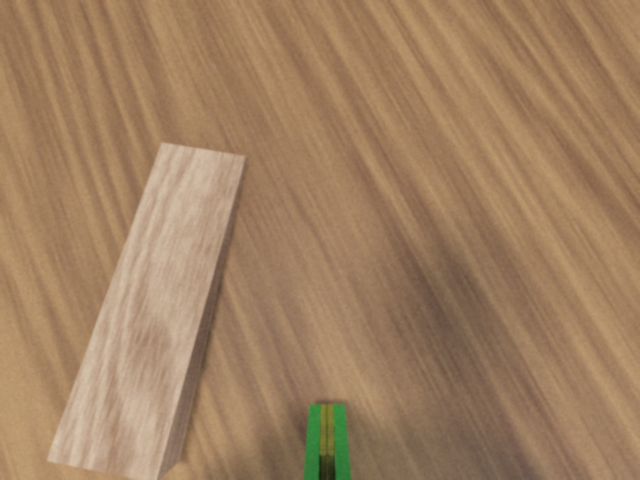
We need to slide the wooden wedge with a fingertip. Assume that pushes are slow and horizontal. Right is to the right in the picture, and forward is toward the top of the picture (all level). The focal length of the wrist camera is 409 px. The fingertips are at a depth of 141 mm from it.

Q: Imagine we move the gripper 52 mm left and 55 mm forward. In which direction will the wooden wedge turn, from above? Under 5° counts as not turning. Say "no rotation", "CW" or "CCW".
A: CCW

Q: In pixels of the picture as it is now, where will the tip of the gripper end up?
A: (188, 270)

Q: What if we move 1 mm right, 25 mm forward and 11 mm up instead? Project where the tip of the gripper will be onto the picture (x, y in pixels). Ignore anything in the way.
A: (330, 354)
